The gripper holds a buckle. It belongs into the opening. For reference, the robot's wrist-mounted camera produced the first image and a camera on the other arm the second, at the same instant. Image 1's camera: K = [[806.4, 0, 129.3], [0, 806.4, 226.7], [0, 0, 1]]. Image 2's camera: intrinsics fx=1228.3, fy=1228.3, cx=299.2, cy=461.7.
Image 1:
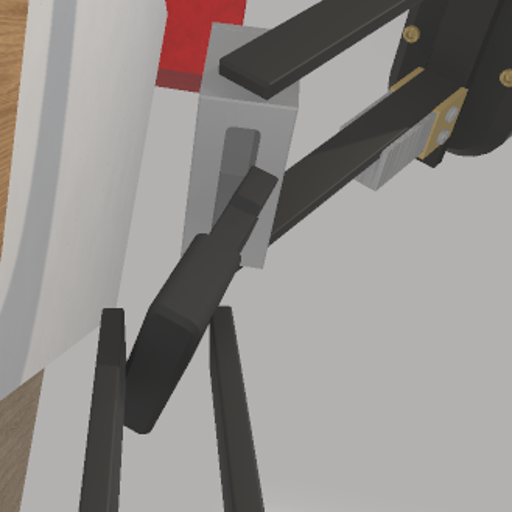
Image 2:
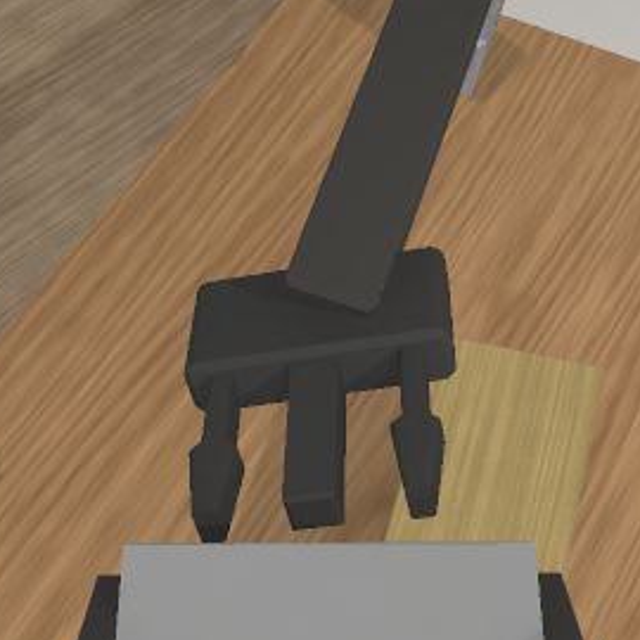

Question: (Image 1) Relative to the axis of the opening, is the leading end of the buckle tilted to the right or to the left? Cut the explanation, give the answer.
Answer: right
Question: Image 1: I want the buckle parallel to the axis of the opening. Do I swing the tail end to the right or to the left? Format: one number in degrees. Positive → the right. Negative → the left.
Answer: 17
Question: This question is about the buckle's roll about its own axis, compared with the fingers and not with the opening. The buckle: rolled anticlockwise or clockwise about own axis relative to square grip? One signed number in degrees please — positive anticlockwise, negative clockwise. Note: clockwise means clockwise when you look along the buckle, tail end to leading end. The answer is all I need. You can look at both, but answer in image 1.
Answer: -17
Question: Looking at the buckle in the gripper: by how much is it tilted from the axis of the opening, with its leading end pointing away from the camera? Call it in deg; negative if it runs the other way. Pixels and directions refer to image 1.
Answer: 2
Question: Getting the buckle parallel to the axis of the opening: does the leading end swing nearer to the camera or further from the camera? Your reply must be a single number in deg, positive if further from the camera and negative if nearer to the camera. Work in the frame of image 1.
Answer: -2
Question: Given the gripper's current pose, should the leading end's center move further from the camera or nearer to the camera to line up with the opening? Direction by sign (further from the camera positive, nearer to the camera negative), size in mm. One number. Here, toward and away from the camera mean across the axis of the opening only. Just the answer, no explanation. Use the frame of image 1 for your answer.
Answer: -1.8
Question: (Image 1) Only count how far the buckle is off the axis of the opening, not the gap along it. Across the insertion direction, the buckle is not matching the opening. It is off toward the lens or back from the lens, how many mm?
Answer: Back from the lens, 1.8 mm.
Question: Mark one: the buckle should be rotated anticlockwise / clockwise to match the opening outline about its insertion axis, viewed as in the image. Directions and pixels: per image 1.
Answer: anticlockwise
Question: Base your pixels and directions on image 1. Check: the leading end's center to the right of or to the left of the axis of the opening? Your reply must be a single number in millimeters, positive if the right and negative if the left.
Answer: 2.3
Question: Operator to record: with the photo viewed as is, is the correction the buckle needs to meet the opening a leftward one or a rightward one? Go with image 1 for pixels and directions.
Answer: Leftward
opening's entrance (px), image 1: (233,190)
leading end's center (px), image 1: (242,220)
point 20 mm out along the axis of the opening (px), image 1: (225,261)
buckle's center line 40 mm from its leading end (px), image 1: (156,363)
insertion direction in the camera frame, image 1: [0.17, -0.68, 0.71]
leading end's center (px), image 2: (313,514)
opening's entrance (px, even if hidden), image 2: (328,575)
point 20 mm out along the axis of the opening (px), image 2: (327,422)
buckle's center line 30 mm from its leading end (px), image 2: (319,347)
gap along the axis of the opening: 6.5 mm
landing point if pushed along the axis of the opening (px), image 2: (313,567)
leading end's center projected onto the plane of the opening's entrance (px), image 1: (244,198)
